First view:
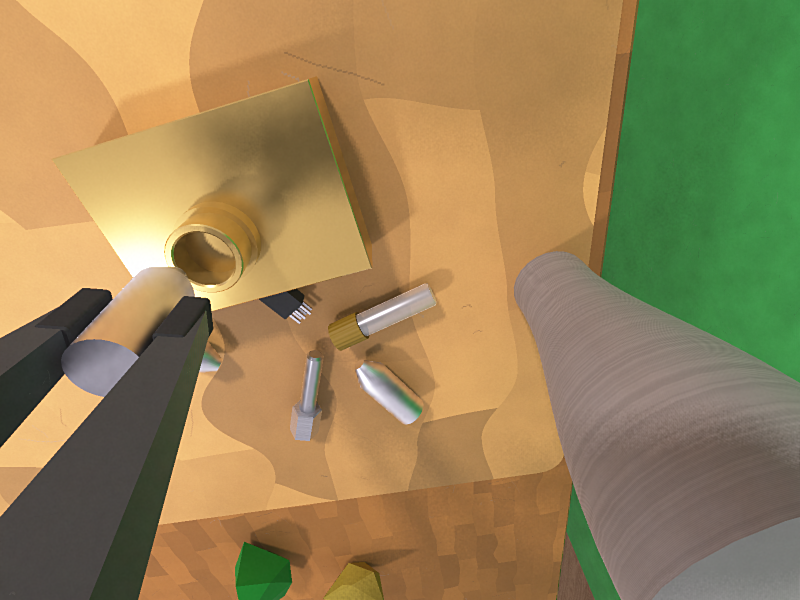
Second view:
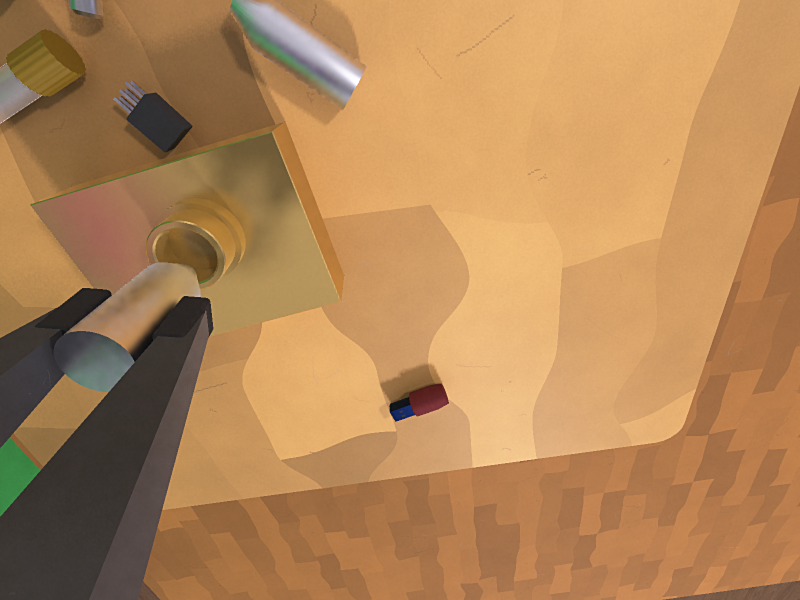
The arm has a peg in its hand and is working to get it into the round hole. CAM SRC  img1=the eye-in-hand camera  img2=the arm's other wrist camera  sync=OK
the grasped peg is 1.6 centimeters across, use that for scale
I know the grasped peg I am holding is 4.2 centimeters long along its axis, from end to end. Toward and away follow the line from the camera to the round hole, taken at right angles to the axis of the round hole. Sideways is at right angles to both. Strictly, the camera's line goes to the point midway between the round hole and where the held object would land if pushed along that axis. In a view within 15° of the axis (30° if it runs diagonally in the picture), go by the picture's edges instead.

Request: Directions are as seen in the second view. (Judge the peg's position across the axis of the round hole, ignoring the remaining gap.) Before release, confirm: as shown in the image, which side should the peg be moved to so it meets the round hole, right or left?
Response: Left

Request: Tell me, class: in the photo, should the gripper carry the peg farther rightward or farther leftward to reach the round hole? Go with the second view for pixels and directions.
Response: It should carry it farther leftward.

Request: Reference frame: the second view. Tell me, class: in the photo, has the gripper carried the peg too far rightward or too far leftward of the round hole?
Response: It has carried it too far rightward.

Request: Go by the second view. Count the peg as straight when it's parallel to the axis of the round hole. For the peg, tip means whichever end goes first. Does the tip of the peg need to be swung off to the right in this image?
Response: No.

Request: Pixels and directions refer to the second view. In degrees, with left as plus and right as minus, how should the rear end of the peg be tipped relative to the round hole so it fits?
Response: -3°

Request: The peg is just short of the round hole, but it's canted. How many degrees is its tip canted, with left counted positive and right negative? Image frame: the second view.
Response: -3°
